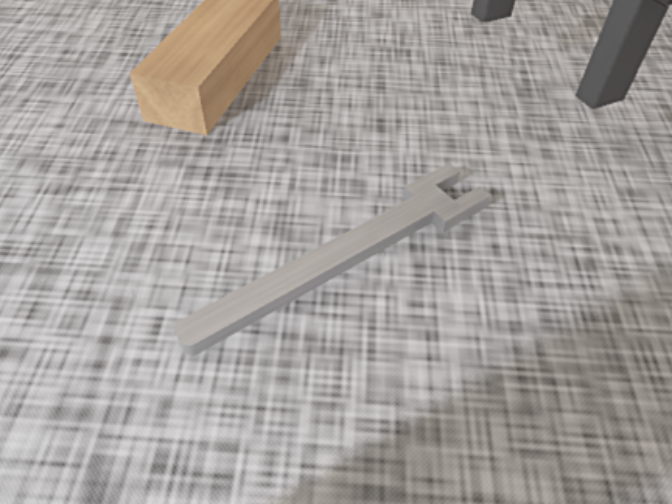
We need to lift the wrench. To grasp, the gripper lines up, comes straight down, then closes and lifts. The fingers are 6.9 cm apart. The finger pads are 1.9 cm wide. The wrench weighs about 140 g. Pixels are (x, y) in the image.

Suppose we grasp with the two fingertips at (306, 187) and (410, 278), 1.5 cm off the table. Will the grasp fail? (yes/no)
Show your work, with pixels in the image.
Way in: clear.
Between the pads: nothing. They close 0.7 cm short of it.
Answer: yes
